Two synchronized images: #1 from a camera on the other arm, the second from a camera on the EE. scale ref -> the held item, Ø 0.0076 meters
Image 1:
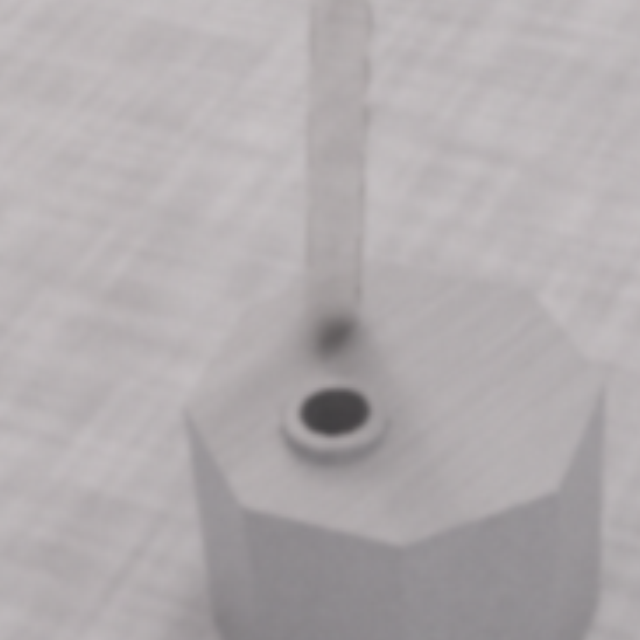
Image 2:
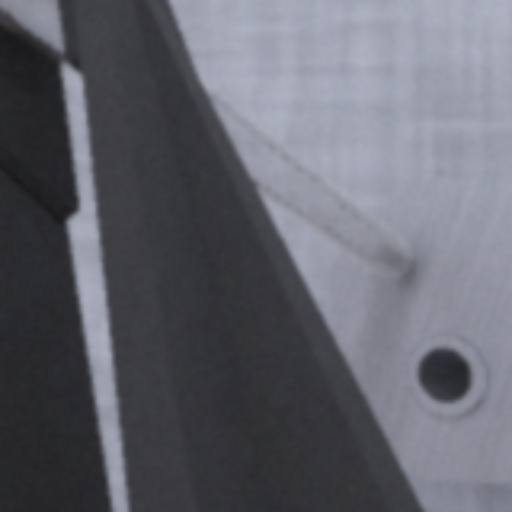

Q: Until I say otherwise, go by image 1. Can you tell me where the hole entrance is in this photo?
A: [334, 411]
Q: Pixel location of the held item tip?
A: [333, 299]
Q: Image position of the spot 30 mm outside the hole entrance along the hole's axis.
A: [319, 217]
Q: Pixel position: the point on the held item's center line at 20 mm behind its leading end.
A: [336, 170]
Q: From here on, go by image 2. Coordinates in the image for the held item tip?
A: [390, 256]
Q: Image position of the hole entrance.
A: [444, 375]
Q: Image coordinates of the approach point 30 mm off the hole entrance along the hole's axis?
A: [391, 368]
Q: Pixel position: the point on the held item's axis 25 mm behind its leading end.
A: [351, 229]
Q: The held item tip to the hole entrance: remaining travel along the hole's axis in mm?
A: 0.5 mm
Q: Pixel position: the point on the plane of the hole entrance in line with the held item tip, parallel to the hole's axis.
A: [391, 257]
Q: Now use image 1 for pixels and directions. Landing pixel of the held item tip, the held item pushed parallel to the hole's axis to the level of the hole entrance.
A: [333, 302]
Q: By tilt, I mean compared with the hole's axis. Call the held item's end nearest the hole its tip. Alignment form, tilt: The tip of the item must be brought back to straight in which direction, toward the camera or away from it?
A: The tip must be brought back 3° away from the camera.
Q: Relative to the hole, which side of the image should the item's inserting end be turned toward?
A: Right
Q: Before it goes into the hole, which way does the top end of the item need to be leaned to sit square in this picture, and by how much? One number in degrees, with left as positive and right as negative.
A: 5°
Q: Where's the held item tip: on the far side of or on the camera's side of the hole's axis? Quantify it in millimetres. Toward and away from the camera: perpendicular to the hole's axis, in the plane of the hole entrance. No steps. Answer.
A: 20.6 mm to the far side
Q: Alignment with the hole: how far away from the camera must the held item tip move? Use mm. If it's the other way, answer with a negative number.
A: -20.6
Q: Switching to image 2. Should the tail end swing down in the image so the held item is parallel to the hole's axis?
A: yes
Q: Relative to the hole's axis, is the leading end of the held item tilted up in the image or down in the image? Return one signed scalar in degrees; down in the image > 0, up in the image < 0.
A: 5
